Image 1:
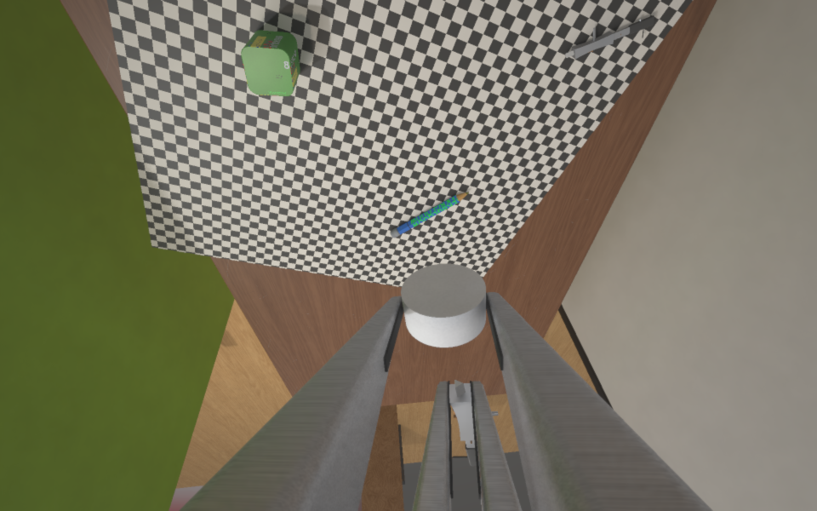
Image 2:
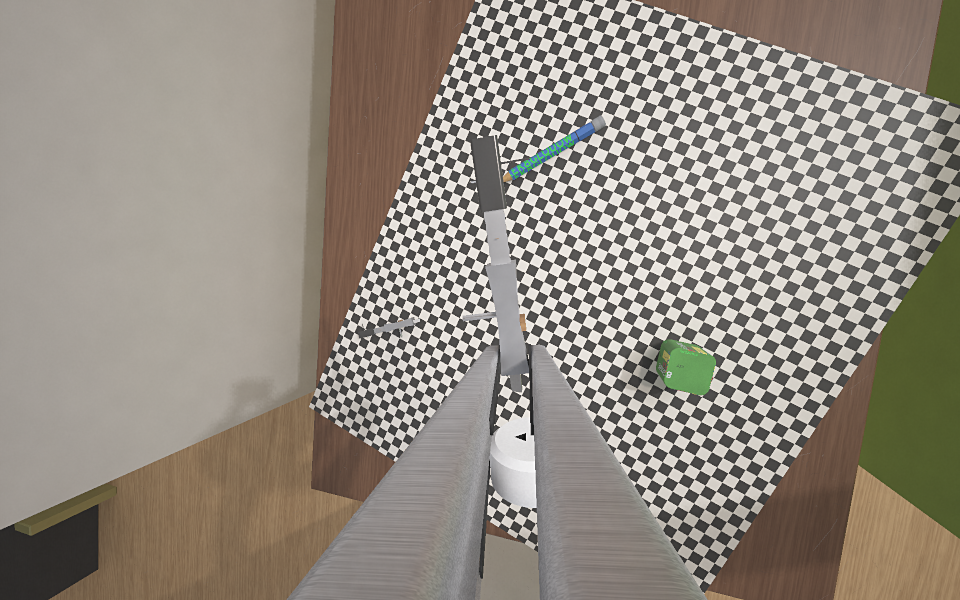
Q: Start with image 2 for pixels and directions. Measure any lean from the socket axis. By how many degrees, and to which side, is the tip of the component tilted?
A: 5.2° to the right
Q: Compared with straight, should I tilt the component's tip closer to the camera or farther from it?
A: Farther from the camera.
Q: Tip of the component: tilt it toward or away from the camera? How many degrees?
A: Away, 5.3°
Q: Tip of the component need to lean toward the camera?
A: No
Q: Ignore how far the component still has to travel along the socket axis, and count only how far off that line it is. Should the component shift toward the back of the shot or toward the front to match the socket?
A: Toward the back
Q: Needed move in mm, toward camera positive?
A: -10.2 mm
